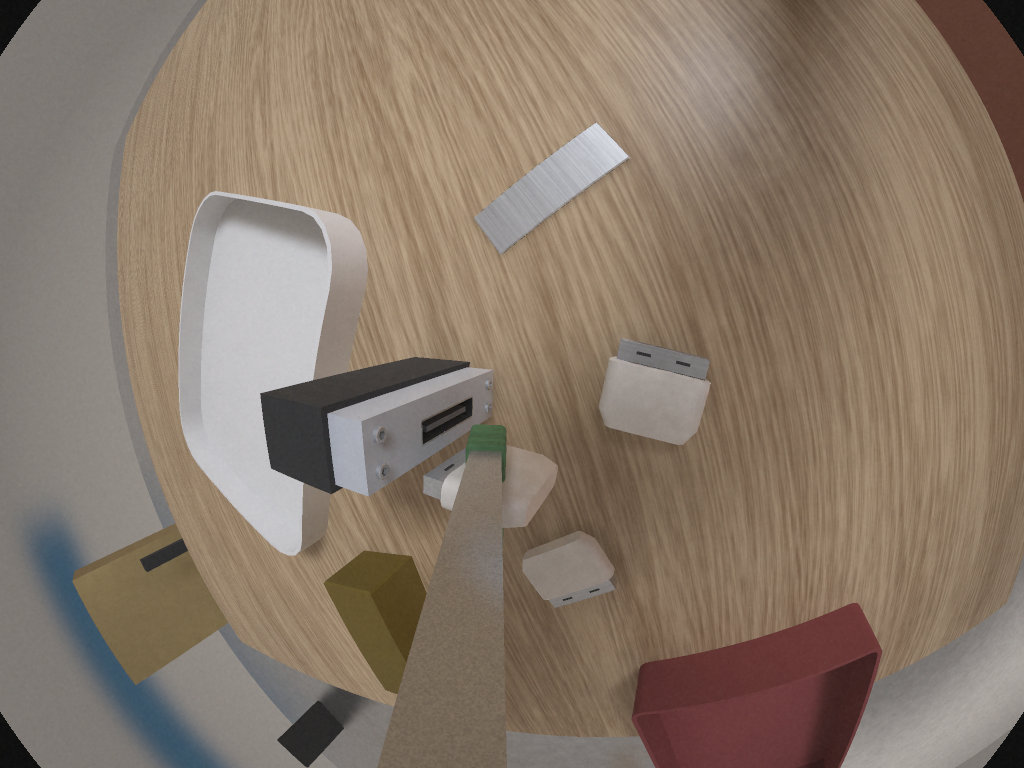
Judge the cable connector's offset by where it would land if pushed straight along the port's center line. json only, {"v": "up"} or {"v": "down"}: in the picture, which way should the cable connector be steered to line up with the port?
{"v": "up"}
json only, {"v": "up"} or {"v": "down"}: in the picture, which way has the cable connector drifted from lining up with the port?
{"v": "down"}
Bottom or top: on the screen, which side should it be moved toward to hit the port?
top
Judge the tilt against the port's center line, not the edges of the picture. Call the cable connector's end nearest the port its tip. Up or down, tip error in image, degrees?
Up 6°
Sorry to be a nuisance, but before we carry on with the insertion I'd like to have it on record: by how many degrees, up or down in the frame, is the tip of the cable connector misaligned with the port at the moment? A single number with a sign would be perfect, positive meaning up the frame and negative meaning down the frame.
+6°
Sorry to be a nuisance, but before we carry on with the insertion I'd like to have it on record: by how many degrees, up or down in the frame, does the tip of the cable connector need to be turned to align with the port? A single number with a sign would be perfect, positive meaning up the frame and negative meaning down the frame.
-6°
